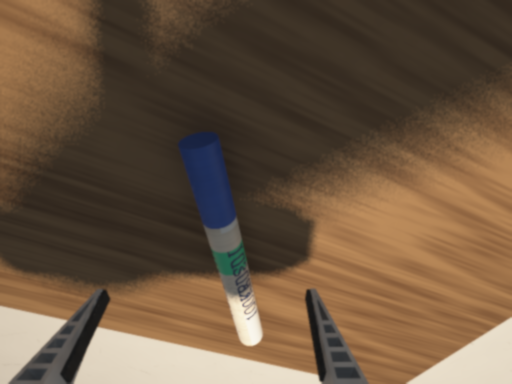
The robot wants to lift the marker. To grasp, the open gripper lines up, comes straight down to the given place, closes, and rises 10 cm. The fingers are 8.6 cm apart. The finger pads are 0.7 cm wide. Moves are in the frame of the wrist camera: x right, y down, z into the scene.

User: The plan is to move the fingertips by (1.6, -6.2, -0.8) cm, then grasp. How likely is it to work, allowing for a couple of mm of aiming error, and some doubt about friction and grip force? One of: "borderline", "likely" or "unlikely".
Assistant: likely
